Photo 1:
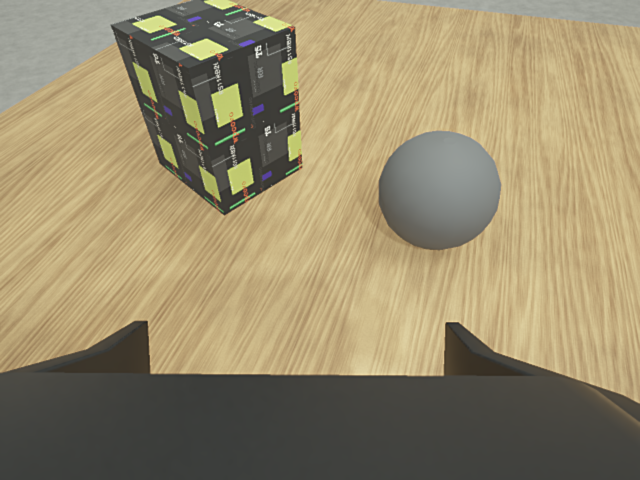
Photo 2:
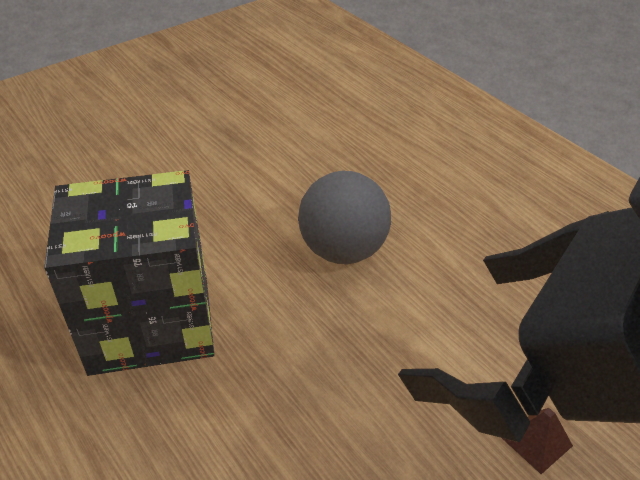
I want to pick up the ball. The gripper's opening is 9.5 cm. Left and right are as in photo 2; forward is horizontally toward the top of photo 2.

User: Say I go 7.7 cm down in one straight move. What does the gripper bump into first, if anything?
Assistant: The table
